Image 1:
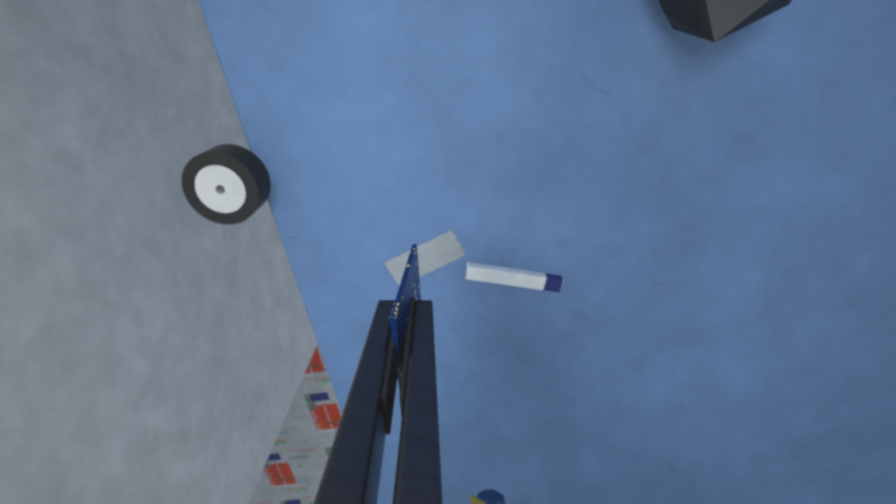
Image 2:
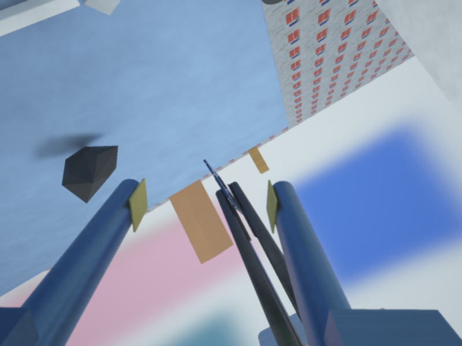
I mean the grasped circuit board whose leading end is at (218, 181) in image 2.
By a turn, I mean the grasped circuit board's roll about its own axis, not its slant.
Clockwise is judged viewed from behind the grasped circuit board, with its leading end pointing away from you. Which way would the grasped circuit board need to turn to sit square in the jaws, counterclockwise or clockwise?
counterclockwise

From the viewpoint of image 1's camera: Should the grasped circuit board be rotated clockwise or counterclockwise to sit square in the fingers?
counterclockwise

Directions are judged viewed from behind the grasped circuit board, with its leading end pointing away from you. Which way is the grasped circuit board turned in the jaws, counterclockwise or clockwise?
clockwise
